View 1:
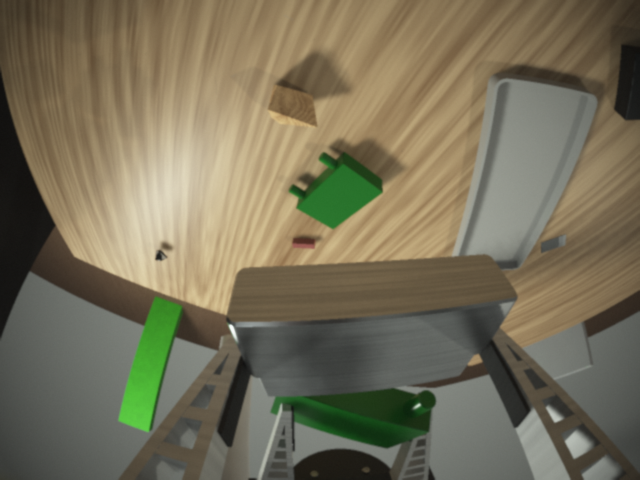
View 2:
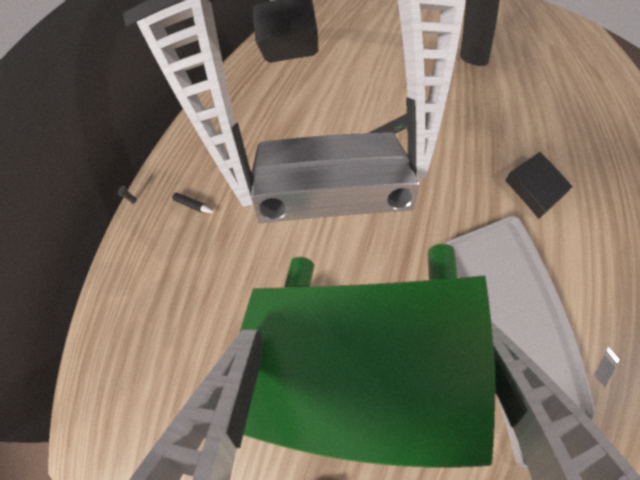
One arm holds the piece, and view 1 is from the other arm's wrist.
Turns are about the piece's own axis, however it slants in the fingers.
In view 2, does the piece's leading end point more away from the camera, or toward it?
away
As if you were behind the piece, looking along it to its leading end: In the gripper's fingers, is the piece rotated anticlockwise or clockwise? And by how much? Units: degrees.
anticlockwise, 19 degrees
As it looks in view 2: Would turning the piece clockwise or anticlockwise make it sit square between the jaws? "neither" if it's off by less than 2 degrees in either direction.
clockwise
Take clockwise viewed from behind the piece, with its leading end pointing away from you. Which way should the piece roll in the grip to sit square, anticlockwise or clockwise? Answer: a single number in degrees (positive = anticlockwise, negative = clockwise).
-19
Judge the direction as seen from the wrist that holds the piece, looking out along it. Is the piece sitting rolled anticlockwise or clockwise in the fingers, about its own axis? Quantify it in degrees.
anticlockwise, 19 degrees
